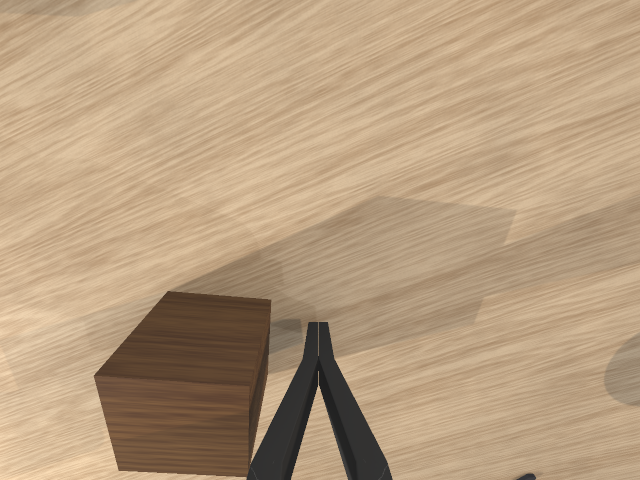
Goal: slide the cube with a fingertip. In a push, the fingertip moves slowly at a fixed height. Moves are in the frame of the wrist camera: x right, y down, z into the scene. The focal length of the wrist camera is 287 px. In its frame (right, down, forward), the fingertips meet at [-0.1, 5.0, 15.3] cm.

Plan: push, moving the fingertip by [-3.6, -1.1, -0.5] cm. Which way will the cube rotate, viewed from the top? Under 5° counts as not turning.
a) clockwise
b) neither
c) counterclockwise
c

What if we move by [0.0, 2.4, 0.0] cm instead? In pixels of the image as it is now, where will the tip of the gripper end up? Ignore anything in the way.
[318, 380]
